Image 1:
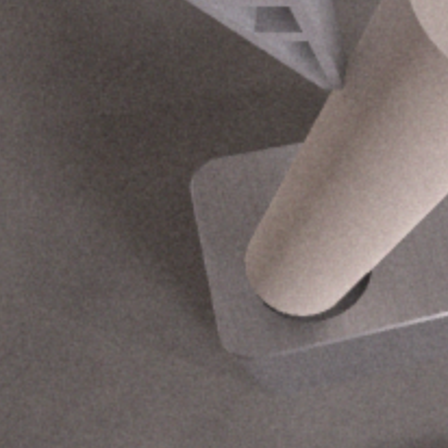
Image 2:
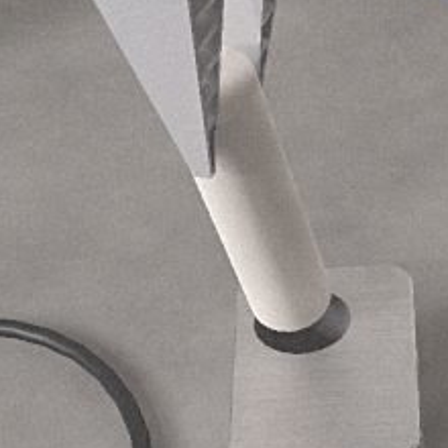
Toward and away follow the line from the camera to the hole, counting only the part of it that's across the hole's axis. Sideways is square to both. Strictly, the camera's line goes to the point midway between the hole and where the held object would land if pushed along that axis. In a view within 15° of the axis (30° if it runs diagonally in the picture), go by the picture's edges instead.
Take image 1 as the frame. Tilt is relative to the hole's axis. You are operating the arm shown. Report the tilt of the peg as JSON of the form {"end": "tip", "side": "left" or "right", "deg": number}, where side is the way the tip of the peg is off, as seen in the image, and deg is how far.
{"end": "tip", "side": "left", "deg": 18}
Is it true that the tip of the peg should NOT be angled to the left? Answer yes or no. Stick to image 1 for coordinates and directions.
yes
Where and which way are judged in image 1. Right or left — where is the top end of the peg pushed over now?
It is pushed over to the right.
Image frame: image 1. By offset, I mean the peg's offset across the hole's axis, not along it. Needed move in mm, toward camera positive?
-2 mm
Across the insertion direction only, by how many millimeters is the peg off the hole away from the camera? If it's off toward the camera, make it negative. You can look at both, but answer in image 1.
-2 mm
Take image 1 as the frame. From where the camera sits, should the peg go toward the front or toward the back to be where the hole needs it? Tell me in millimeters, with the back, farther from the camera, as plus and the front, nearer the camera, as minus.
+2 mm
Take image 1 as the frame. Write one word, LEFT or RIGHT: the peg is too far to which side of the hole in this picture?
LEFT
